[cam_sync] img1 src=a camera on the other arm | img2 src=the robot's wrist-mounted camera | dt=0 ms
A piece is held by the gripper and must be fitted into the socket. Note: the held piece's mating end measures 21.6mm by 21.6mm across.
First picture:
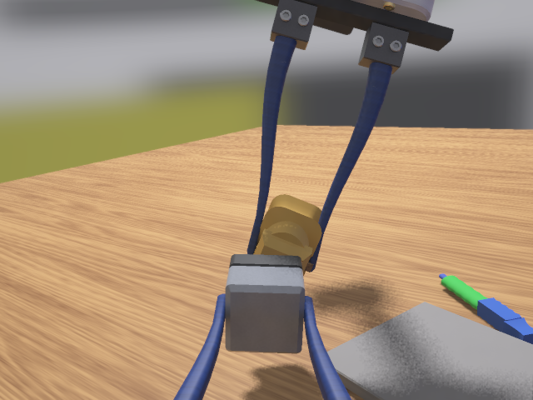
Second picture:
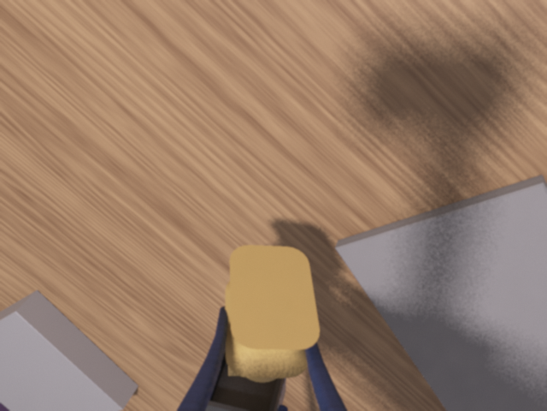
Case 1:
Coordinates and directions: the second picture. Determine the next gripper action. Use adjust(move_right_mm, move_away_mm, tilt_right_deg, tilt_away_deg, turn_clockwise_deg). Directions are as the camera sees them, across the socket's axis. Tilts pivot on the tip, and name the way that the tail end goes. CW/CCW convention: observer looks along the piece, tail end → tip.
adjust(-4.6, -0.4, -8, 3, 18)

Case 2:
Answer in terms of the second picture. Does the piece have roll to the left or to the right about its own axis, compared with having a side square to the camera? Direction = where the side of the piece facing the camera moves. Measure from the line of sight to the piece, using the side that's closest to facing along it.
Right

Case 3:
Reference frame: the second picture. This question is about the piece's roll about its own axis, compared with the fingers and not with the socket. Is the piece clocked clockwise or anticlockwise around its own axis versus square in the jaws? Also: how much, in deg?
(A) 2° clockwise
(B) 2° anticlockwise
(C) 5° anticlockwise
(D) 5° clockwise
C

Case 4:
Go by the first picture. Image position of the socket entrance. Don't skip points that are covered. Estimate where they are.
[265, 286]

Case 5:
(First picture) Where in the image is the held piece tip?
[276, 270]

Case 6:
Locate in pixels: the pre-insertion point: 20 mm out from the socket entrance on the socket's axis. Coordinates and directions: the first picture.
[266, 261]

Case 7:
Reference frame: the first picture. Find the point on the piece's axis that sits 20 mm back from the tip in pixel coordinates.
[283, 249]

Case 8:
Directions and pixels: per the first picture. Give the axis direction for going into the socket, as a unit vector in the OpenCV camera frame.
[-0.01, 0.34, -0.94]

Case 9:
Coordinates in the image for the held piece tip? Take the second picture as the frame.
[257, 352]

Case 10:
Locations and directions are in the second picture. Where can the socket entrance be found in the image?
[246, 379]

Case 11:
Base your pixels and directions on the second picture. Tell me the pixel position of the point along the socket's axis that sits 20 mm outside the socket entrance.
[244, 349]

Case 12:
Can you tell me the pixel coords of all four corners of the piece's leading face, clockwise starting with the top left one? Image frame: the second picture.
[233, 331], [278, 332], [282, 375], [234, 374]

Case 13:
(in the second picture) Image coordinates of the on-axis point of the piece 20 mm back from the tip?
[265, 321]

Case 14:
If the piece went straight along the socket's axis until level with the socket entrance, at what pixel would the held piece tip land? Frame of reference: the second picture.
[258, 377]

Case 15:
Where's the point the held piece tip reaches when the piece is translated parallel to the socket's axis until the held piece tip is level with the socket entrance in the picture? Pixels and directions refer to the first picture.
[276, 290]

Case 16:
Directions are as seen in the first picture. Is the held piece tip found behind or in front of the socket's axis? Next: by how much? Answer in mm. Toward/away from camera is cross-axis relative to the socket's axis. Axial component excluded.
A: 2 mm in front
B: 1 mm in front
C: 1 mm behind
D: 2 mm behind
D
